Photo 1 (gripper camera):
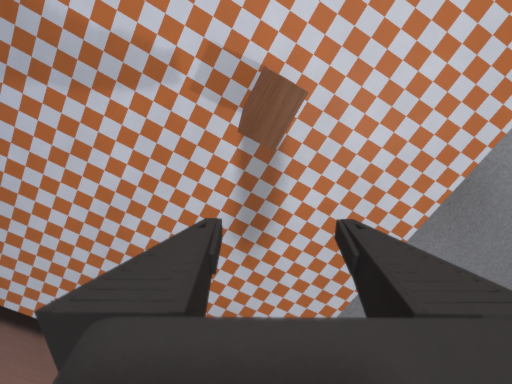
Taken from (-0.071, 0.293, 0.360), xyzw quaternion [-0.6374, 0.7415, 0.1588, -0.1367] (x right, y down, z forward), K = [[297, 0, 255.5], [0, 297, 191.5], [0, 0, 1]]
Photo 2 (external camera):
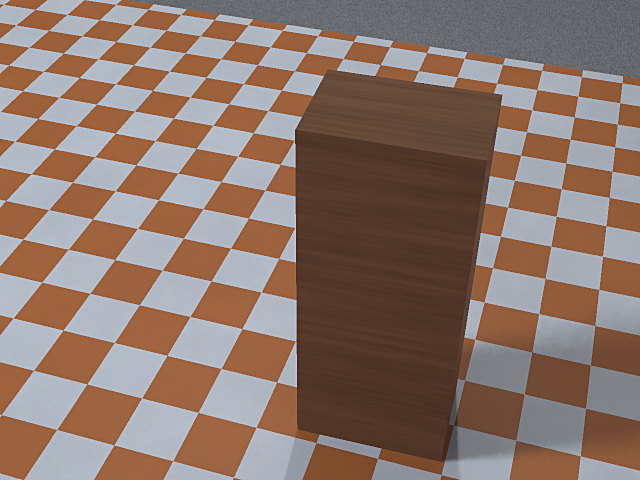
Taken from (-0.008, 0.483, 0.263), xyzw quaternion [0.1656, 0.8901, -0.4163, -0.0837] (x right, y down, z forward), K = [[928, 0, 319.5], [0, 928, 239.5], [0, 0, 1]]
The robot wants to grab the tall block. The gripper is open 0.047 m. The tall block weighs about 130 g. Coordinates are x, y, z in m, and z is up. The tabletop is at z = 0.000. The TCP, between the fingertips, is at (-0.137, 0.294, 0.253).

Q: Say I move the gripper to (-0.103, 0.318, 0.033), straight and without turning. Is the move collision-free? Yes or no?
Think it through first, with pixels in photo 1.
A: Path of the gripper's tip: (278, 228) to (236, 94)
Height above the table: 0.253 m to 0.033 m
After 0.130 m, a finger hits the tall block at (278, 119).
Answer: No

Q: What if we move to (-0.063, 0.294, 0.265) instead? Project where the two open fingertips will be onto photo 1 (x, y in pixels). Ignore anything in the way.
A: (166, 25) and (334, 26)

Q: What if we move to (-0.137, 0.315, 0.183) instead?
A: (200, 175) and (274, 175)

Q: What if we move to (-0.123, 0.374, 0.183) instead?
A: (104, 167) and (179, 168)

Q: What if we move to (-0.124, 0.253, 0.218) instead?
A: (305, 159) and (399, 159)

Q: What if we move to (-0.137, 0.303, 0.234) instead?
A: (206, 211) and (304, 211)

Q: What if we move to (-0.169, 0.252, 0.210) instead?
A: (310, 227) and (391, 227)

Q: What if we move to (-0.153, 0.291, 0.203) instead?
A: (240, 206) and (320, 206)

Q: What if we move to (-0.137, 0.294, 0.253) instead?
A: (222, 227) and (335, 228)
